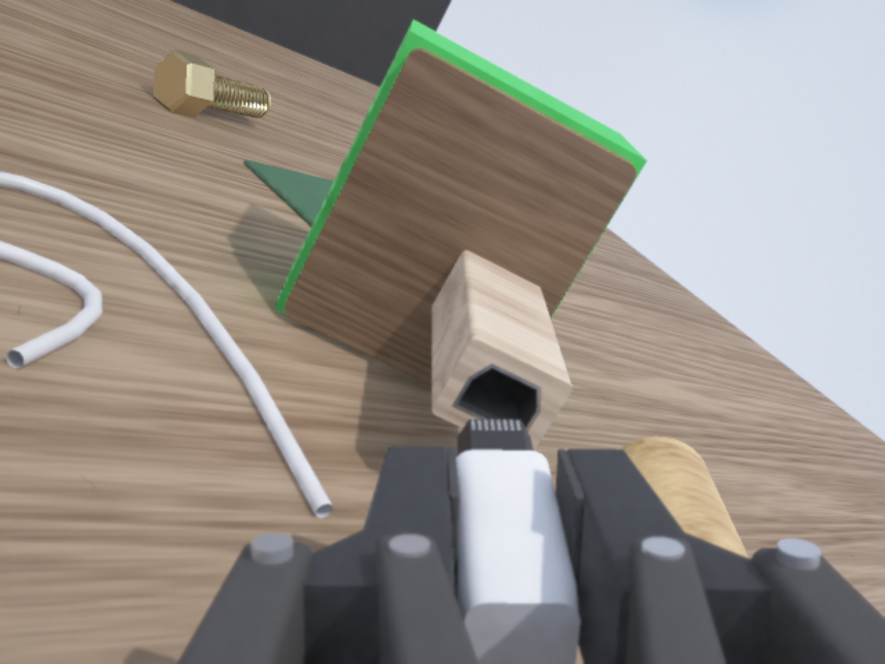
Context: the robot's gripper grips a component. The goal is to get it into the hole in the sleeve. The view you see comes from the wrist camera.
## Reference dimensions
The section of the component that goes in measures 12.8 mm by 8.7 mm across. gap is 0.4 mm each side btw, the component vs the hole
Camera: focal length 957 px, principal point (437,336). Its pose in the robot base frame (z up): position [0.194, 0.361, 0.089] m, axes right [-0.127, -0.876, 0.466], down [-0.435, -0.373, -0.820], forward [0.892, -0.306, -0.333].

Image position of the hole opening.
(501,399)
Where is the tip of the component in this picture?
(493,440)
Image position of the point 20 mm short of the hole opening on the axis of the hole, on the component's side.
(510,453)
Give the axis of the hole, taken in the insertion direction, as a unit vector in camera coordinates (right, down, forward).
[-0.01, -0.38, 0.93]
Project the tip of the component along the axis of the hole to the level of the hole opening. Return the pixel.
(490,414)
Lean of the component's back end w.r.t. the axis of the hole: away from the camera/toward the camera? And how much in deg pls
1.4° away
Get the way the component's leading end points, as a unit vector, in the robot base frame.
[0.99, -0.12, 0.02]
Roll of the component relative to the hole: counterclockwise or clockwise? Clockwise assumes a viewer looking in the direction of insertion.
Counterclockwise
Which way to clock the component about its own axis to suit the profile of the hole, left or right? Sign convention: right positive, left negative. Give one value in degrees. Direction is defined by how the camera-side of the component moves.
26.6
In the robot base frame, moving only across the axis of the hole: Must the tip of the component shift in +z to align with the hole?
Yes
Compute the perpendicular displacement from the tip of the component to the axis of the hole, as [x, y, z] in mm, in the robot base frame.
[0.0, -0.3, 3.7]
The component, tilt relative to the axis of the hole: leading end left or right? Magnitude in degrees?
0.2° left
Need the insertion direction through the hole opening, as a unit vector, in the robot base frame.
[0.99, -0.14, 0.00]
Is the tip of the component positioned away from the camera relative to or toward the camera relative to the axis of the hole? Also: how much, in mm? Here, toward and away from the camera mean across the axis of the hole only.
3 mm away
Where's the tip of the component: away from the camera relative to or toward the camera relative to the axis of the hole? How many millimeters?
3 mm away
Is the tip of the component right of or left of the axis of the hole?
Left
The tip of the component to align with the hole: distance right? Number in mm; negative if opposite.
2
